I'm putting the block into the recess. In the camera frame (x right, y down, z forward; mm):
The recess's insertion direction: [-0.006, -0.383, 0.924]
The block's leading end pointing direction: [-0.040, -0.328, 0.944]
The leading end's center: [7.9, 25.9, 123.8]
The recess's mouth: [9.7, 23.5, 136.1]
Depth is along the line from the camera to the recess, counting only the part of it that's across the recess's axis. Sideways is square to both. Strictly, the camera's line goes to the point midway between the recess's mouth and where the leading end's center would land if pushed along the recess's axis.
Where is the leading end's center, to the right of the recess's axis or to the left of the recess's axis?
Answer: Left

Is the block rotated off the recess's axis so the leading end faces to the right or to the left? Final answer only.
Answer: Left

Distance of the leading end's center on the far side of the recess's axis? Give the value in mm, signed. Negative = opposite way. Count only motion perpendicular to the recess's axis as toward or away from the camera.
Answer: -2.7

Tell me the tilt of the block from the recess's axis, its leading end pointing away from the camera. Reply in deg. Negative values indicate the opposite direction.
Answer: 3
